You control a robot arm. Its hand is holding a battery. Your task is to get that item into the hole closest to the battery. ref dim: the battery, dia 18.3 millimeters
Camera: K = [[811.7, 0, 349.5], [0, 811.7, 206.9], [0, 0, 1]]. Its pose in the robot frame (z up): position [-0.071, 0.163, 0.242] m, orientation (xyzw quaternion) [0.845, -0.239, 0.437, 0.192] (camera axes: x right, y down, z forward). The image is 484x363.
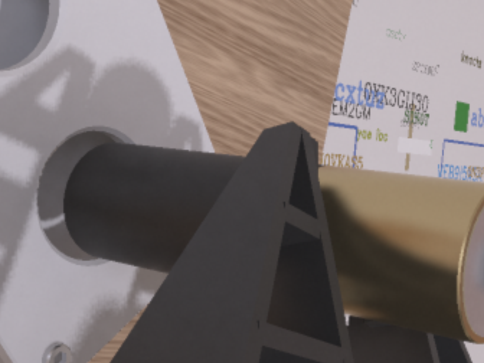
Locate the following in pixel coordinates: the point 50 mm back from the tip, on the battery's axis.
(383, 246)
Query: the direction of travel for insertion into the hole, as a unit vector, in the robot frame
[0.00, 0.00, -1.00]
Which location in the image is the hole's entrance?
(97, 196)
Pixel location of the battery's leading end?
(111, 200)
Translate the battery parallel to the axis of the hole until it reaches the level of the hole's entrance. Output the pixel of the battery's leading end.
(102, 198)
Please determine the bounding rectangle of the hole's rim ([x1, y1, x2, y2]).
[41, 131, 147, 261]
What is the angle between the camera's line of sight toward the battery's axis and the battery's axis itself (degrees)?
41 degrees
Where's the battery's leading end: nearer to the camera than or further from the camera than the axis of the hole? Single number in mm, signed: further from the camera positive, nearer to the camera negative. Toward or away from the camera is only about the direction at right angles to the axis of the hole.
0.9
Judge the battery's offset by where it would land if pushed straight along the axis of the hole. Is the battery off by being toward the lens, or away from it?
Away from the lens, 0.9 mm.
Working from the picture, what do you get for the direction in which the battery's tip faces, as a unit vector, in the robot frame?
[0.00, 0.00, -1.00]
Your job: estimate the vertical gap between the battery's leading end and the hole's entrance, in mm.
2.1 mm
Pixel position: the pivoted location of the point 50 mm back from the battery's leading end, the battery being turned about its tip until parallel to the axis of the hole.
(383, 245)
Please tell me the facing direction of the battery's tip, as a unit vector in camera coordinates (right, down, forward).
[-0.83, -0.12, 0.54]
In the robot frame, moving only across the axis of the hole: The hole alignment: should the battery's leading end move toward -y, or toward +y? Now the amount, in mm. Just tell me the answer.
+y, 0.8 mm
